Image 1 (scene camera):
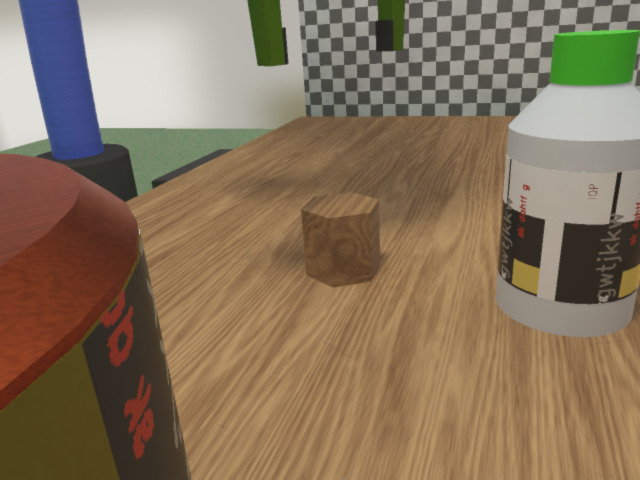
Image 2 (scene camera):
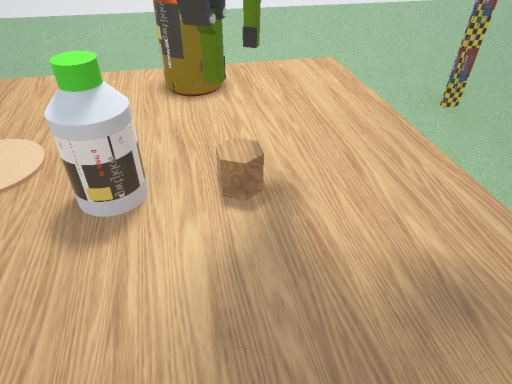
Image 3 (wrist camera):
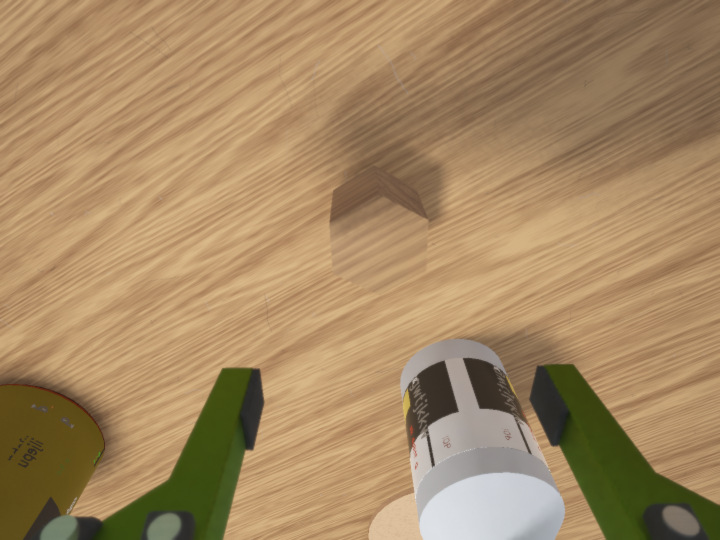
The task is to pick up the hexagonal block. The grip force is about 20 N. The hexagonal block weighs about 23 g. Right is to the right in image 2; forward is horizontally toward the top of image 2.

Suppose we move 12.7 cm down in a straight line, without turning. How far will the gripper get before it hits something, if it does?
About 10.8 cm
